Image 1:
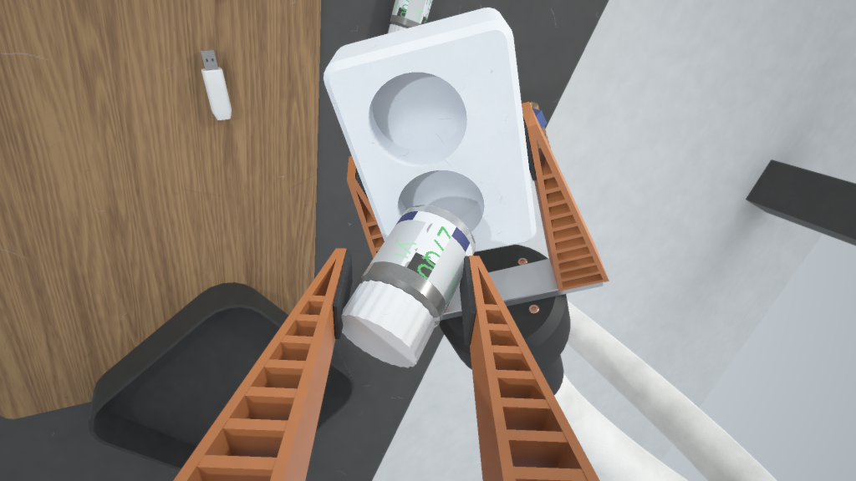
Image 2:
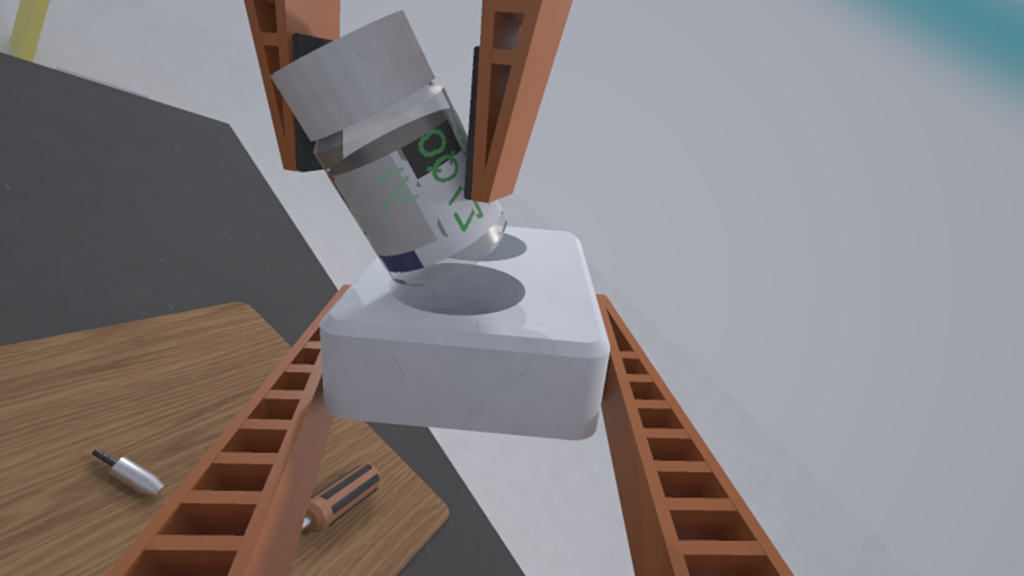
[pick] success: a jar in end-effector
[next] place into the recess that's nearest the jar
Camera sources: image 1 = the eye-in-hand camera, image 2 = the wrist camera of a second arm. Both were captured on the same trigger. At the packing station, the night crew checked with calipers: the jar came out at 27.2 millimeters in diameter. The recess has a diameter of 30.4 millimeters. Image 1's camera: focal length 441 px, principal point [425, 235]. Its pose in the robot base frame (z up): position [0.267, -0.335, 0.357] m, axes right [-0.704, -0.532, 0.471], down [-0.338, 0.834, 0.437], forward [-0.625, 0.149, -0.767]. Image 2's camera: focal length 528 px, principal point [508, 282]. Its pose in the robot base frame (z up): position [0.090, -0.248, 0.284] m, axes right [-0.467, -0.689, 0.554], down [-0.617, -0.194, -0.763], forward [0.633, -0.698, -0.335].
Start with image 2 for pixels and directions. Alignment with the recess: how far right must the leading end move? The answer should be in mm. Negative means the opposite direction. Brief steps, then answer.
Leading end at [452, 253], recess at [457, 286]
Gap along the axis ≈ 8.6 mm
Pushed straight in, it lands at [451, 290]
Its miss has a component of 6.6 px left
Scale that way ≈ 4.55 px/mm
Offset = 6.6 / 4.55 = 1.5 mm
So: 1.5
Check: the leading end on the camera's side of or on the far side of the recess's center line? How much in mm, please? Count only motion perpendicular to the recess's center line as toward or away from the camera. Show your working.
Image 2: leading end at [452, 253], recess at [457, 286]
Image 1: leading end at [440, 230], recess at [440, 208]
Let g be the gap along the axis, d the offset away from image 2's camera, and s the offset to the right in image 2
s ≈ -1.5 mm
In image 2 it looks 6.8 mm out along the axis: 0.93 g + 0.38 d = 6.8
In image 1 it looks 7.4 mm out along the axis: 0.55 g - 0.8 d - 0.25 s = 7.4
Solving: g = 8.5 mm, d = -2.9 mm
So: camera's side, 2.9 mm
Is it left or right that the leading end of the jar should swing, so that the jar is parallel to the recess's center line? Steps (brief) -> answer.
Leading end at [452, 253]
30 mm back along its center line: [380, 121]
If it were straight, that would be at [459, 105]
The difference has a component of 77.4 px left
At about 5.35 px/mm, that's 77.4 / 5.35 = 14.5 mm
Its back end leans asin(14.5 / 30) = 29° that way, so its leading end points right
So: left
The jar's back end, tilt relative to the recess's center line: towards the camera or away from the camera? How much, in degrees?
towards, 5°
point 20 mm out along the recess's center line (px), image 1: [442, 243]
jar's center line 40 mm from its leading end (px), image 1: [383, 328]
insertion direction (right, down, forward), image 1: [0.00, -0.60, 0.80]
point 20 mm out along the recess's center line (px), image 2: [462, 198]
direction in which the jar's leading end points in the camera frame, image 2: [0.40, 0.80, 0.44]
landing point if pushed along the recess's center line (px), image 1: [439, 216]
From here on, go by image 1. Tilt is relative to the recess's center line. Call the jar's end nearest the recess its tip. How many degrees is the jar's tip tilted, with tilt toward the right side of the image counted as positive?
26°
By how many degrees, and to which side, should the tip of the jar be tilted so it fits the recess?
26° to the left
